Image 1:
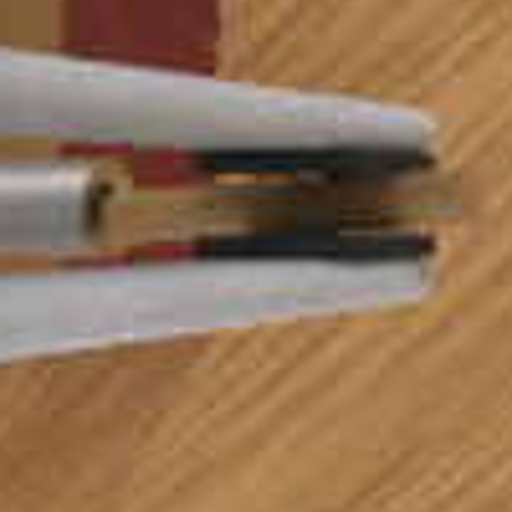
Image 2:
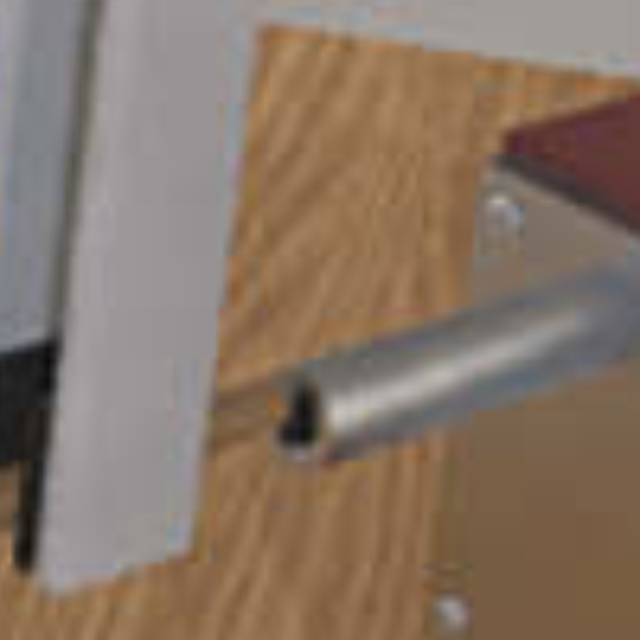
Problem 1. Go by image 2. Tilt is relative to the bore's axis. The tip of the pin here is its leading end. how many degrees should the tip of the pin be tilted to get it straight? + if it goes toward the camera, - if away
+3°

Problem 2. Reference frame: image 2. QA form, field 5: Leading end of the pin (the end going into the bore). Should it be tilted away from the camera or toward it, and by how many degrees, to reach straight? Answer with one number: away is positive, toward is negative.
-3°

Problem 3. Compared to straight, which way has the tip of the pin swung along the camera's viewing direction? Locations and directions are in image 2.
Away from the camera

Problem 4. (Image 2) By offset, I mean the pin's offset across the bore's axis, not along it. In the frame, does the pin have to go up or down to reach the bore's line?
It has to go down in the frame.

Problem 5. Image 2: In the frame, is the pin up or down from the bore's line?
It's up from the line in the frame.
